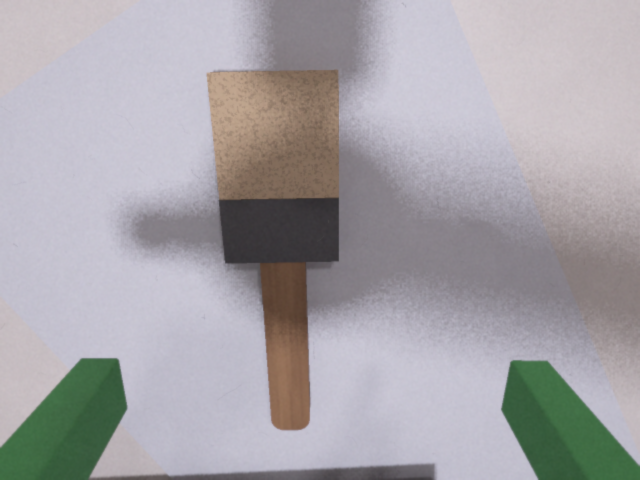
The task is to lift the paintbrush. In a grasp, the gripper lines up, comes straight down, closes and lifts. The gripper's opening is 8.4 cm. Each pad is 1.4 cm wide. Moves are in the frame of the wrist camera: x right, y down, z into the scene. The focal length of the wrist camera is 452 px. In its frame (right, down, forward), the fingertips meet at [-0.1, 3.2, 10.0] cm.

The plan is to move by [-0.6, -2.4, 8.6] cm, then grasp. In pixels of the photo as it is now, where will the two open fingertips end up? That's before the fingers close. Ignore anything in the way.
[200, 257] and [405, 259]

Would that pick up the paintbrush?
Yes.
